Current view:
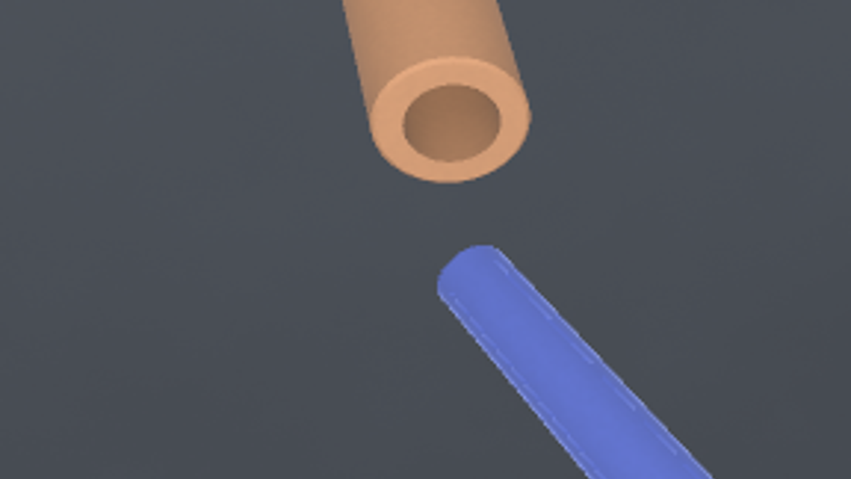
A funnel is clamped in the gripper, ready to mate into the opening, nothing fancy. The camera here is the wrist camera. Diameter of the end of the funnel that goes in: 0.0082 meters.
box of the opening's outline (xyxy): [402, 84, 501, 161]
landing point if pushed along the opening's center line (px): (428, 106)
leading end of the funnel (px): (470, 274)

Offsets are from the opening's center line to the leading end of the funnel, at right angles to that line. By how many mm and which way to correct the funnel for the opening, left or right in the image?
2 mm right

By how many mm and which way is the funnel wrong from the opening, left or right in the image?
2 mm left

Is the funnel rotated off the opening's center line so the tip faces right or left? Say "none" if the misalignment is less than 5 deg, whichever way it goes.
left

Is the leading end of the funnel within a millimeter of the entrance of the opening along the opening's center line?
no

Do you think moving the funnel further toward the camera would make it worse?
Yes

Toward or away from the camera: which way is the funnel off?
Toward the camera
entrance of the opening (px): (452, 123)
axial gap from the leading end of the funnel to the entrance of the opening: 25 mm

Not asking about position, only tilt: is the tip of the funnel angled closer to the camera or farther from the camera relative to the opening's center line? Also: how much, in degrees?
7.1 deg closer

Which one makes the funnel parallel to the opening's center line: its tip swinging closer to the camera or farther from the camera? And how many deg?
7.1 deg farther
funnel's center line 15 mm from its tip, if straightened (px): (500, 391)
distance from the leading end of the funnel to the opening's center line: 3 mm
